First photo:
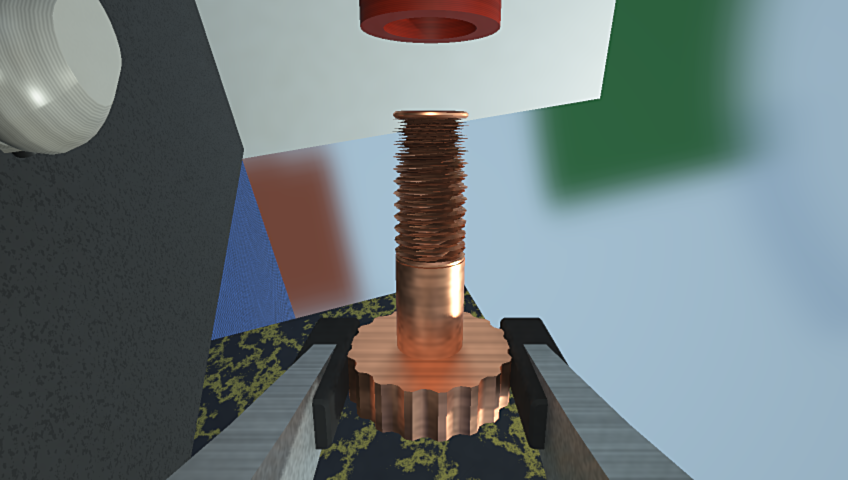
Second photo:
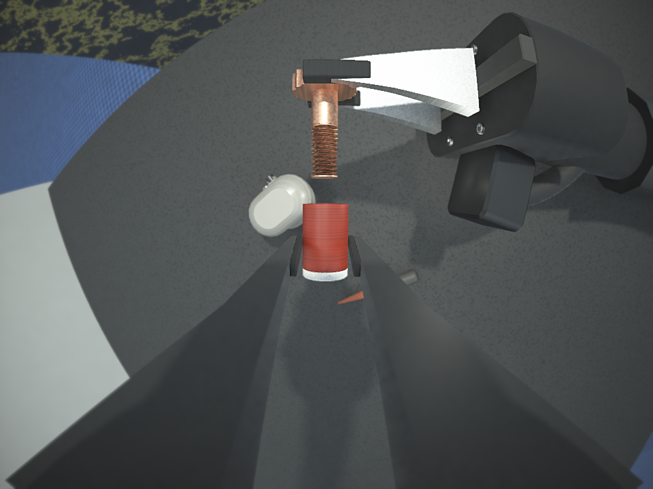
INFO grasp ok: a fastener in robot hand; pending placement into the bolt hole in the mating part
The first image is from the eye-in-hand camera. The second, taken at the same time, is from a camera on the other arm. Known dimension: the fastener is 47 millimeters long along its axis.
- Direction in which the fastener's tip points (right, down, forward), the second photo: [0.00, 0.99, 0.15]
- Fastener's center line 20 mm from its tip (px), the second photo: [324, 133]

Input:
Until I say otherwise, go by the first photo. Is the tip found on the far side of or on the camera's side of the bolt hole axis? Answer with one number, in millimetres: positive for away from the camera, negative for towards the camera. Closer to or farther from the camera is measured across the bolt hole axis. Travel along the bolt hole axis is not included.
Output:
1
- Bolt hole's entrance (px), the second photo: [325, 203]

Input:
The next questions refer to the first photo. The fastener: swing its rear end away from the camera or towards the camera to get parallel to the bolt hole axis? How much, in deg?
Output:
0°
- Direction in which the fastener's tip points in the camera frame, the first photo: [0.00, -0.97, -0.25]
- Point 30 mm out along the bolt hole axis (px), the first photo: [429, 230]
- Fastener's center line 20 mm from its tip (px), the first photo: [430, 238]
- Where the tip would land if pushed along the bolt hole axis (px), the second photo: [324, 203]
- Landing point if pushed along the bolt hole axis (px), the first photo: [430, 30]
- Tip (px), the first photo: [430, 111]
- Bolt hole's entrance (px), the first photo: [430, 29]
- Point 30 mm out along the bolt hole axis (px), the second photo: [325, 136]
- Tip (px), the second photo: [324, 177]
